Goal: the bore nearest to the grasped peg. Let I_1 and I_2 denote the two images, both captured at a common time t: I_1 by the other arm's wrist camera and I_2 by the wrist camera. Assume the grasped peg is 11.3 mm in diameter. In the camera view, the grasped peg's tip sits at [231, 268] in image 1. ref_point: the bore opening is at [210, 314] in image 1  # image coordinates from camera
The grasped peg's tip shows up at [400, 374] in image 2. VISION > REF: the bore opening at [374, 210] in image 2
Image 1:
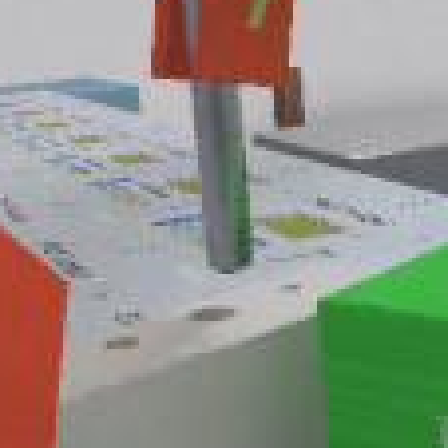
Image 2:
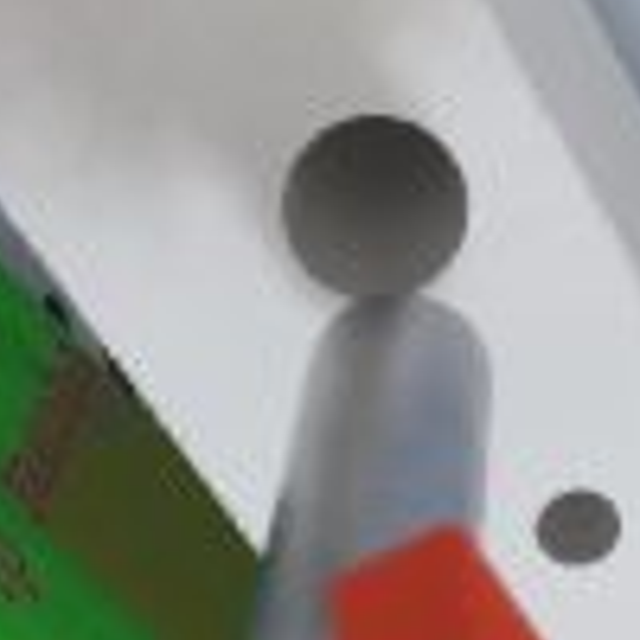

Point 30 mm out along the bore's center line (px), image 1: [199, 191]
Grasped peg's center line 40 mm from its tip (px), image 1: [216, 102]
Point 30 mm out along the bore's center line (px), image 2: [349, 419]
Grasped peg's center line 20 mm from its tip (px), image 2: [378, 528]
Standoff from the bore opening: 10 mm
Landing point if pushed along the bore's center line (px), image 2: [406, 307]
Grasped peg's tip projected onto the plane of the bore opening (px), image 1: [235, 309]
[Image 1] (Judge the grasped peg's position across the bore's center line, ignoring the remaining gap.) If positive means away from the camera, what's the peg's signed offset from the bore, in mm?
+3 mm
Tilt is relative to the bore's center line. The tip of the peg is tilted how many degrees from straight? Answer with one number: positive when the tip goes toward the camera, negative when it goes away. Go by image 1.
-1.6°
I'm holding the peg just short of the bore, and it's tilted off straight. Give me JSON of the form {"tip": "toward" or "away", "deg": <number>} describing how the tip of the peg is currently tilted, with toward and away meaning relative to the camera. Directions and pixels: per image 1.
{"tip": "away", "deg": 1.6}
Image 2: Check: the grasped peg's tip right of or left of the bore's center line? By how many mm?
Right, 3 mm
